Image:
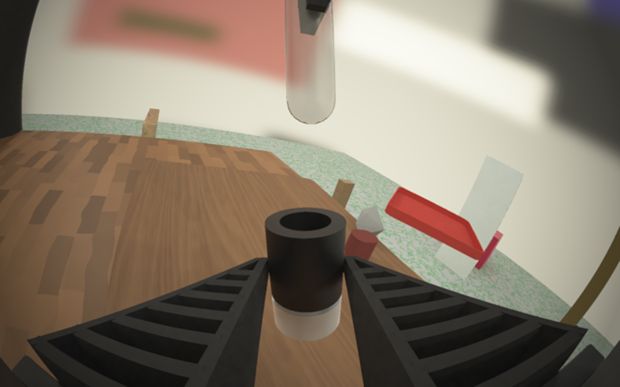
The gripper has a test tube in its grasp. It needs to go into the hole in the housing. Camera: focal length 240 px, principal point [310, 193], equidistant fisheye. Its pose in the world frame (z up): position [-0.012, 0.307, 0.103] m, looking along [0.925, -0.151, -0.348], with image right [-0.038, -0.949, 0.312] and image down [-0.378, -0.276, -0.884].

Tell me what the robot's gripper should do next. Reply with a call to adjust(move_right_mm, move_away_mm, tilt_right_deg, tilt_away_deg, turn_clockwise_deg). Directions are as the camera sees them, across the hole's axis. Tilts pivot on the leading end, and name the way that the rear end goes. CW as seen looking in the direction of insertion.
adjust(-1.9, -4.8, 1, 3, 0)

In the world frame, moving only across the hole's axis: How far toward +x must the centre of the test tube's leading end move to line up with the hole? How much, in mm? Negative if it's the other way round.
-5

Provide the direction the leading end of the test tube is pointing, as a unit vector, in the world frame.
[-0.06, -0.33, -0.94]

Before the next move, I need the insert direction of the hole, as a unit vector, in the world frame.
[-0.12, -0.31, -0.94]

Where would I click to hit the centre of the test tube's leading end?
[311, 124]

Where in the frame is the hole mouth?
[305, 220]

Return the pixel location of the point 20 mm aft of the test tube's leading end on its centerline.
[310, 51]

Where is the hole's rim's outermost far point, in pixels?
[305, 211]

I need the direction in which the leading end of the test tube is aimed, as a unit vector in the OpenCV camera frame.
[0.02, 0.95, 0.32]

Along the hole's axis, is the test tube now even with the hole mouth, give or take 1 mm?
No

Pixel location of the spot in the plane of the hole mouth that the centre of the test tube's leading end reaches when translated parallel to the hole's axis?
[312, 214]

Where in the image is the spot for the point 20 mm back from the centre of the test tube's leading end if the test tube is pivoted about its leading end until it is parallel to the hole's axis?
[311, 52]
